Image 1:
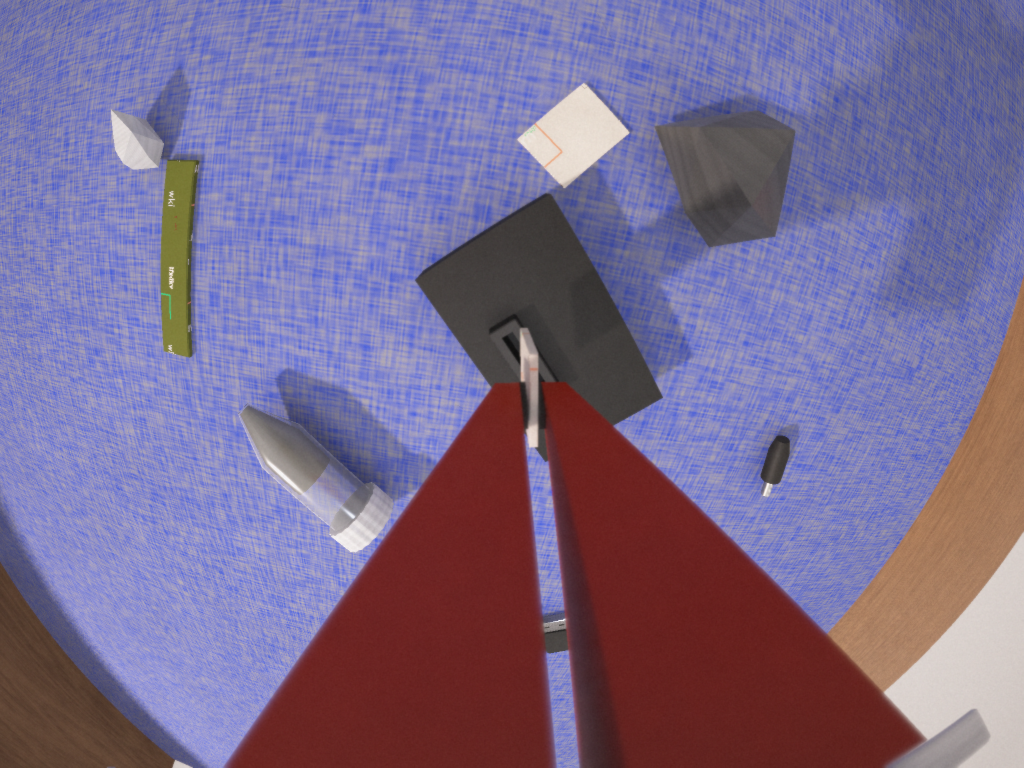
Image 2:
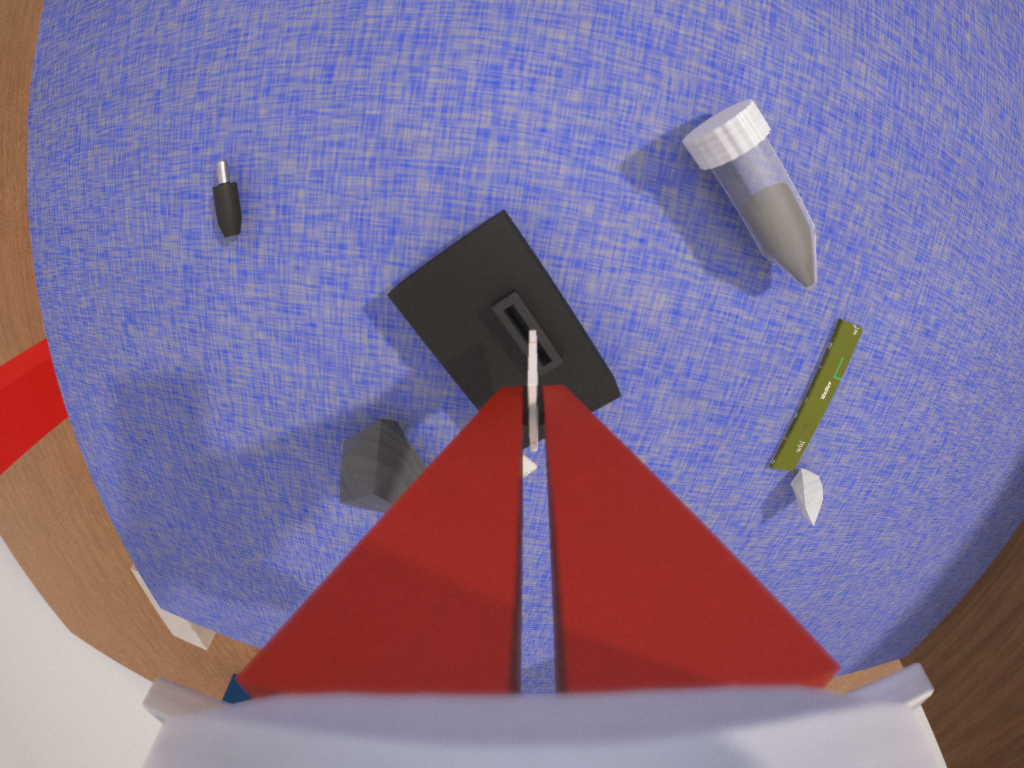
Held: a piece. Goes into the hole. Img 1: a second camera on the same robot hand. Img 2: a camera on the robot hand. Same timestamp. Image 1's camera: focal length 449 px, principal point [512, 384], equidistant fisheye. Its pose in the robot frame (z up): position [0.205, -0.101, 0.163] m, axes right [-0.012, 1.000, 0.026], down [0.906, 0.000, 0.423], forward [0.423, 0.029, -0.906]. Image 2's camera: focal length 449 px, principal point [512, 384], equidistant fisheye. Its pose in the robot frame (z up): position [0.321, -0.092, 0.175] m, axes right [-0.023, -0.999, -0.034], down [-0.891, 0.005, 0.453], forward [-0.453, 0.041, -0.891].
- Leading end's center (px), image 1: [524, 366]
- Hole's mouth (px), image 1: [527, 365]
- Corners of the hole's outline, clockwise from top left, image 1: [501, 338], [512, 331], [552, 392], [541, 398]
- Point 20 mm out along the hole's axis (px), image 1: [531, 392]
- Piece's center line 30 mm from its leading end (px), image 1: [533, 399]
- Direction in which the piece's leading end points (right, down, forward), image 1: [-0.05, -0.31, 0.95]
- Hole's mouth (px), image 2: [528, 336]
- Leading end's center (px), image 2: [533, 361]
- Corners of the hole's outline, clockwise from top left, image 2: [503, 310], [512, 304], [552, 361], [542, 366]
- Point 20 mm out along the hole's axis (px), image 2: [528, 358]
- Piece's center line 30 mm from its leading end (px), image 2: [532, 415]
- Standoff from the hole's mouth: 11.6 mm
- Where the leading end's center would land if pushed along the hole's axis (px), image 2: [533, 348]
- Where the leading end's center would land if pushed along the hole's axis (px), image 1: [522, 352]
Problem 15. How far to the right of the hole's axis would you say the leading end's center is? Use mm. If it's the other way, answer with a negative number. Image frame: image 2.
1.9
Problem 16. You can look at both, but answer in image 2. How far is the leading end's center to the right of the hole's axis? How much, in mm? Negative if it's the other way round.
1.9
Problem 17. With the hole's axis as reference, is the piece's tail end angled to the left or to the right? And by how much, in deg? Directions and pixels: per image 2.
Left, 1 degree
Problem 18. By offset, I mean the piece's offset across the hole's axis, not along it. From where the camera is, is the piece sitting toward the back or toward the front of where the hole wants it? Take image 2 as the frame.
back
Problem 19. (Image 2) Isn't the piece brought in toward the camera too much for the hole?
No
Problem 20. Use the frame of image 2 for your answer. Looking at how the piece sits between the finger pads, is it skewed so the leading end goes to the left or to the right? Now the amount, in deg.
Right, 2 degrees
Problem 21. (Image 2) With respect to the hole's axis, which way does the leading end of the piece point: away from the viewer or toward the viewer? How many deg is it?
Toward, 7 degrees
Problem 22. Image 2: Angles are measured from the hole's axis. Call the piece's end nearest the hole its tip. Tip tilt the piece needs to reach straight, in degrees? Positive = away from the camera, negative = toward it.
+7°
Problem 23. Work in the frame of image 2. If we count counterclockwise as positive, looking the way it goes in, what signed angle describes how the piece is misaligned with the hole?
-31°
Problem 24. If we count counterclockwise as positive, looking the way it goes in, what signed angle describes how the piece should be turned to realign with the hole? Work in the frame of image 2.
31°
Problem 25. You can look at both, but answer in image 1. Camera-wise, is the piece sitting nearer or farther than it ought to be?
nearer
